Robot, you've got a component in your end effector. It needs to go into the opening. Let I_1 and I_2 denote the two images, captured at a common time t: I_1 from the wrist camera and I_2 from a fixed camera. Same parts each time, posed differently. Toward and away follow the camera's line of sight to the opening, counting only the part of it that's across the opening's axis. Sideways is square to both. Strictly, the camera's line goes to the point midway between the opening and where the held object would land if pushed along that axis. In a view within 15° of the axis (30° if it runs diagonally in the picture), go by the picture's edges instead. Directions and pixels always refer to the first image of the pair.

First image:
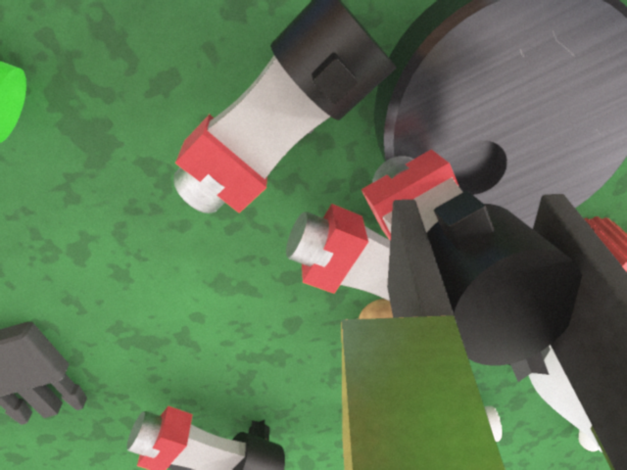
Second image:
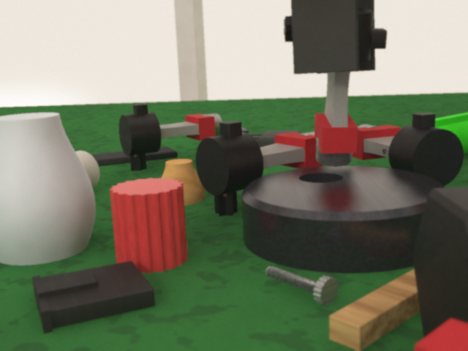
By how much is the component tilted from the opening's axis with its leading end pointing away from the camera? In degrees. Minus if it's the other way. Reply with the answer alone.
0
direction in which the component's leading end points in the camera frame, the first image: [-0.20, -0.46, 0.87]

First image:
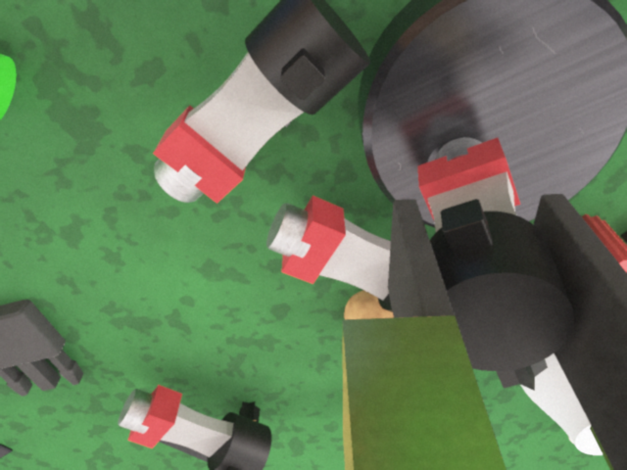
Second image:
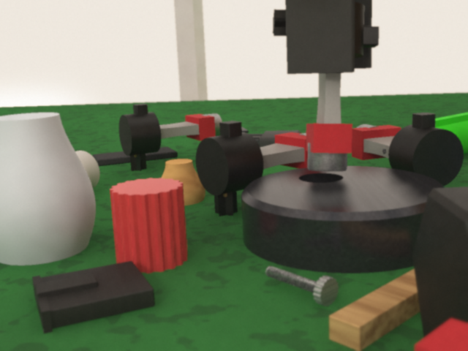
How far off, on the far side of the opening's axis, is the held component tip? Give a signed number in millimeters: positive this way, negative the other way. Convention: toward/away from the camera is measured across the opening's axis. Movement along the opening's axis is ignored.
-2
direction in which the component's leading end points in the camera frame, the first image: [0.13, -0.58, 0.80]
